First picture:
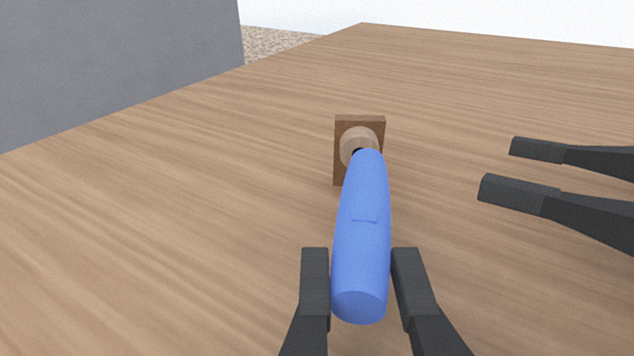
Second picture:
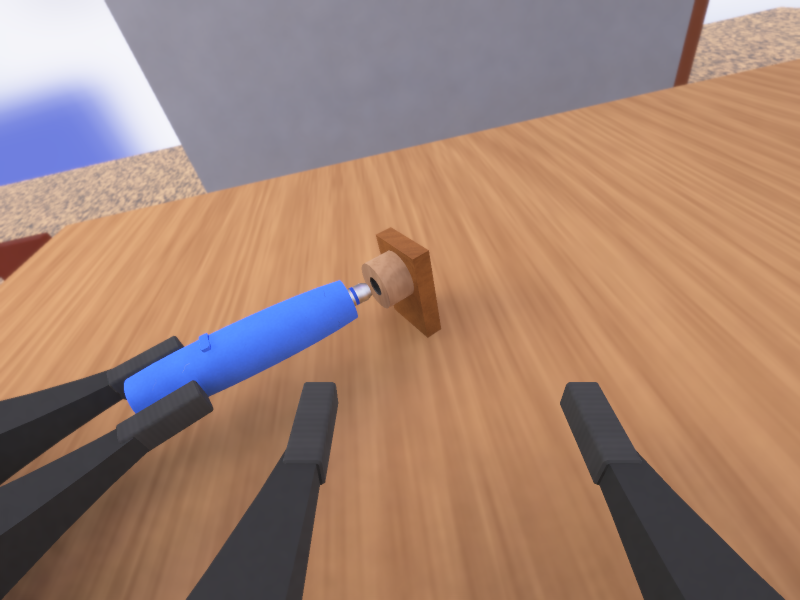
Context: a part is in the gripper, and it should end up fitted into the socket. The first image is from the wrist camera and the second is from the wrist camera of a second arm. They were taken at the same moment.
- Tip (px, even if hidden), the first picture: (368, 153)
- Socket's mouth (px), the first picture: (359, 154)
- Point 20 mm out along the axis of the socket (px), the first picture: (362, 178)
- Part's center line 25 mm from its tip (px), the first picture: (365, 186)
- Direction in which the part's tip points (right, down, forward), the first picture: [0.16, -0.57, 0.81]
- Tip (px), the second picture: (368, 289)
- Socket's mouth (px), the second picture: (375, 286)
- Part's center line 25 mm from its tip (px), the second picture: (302, 320)
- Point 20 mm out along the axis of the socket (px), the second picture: (328, 313)
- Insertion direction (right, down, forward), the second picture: [0.81, -0.48, 0.34]
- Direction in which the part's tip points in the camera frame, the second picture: [0.87, -0.43, 0.25]
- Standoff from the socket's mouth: 4.2 mm
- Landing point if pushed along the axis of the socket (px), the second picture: (378, 283)
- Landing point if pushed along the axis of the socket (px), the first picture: (367, 149)
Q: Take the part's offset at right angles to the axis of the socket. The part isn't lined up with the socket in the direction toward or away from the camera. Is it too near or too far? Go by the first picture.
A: Too near
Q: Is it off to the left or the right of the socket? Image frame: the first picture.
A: right
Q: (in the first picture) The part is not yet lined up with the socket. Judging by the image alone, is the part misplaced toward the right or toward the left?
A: Toward the right
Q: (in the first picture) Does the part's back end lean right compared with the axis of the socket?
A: No
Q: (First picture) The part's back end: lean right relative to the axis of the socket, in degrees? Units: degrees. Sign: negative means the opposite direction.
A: -6
